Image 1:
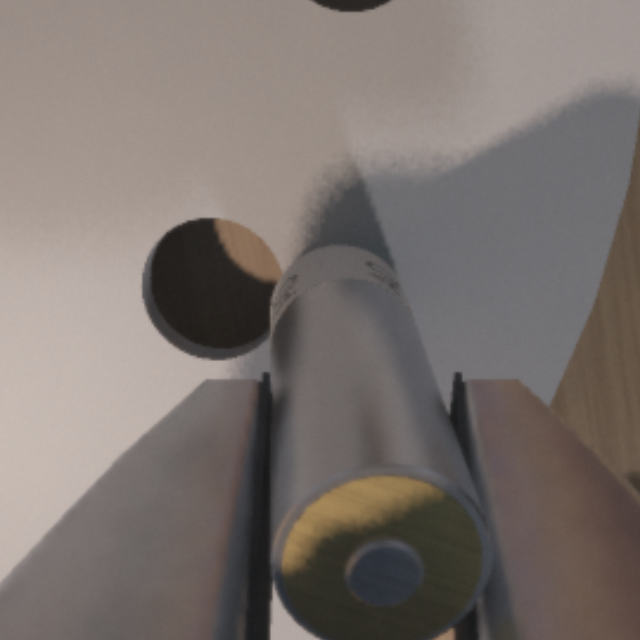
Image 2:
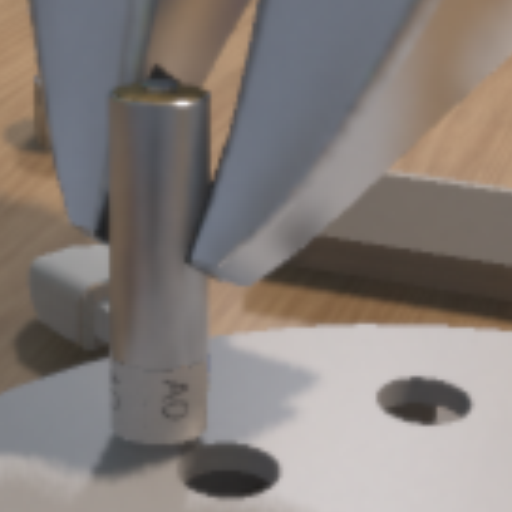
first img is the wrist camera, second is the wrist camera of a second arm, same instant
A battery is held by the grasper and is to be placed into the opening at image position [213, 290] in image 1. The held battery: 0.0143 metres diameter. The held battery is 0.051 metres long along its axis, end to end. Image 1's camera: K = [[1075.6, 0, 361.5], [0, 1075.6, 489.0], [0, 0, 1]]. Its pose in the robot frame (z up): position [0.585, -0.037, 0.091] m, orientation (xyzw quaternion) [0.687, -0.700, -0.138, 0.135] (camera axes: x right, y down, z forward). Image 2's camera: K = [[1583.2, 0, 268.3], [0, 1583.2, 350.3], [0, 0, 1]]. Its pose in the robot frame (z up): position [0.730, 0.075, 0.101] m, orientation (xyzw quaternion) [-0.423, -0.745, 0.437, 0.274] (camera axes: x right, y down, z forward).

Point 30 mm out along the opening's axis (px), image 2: [234, 281]
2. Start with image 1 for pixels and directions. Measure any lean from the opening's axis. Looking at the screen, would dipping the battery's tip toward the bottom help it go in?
Yes
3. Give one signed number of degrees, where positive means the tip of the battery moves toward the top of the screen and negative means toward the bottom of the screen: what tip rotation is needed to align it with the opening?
-6
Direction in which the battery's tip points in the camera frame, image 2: [-0.03, 0.93, 0.35]
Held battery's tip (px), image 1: [338, 311]
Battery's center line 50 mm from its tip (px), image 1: [383, 566]
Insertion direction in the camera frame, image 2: [-0.04, 0.88, 0.47]
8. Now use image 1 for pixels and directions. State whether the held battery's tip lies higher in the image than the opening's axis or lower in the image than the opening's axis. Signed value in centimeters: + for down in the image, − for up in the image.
0.18
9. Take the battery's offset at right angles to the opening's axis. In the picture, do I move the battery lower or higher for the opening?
Move it higher in the picture.
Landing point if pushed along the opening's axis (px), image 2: [159, 437]
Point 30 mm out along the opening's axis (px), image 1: [165, 368]
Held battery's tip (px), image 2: [159, 427]
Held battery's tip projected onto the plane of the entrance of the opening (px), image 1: [339, 307]
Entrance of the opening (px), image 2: [228, 470]
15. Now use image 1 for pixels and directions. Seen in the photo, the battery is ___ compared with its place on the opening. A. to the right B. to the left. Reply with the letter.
A
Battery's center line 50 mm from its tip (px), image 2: [159, 91]
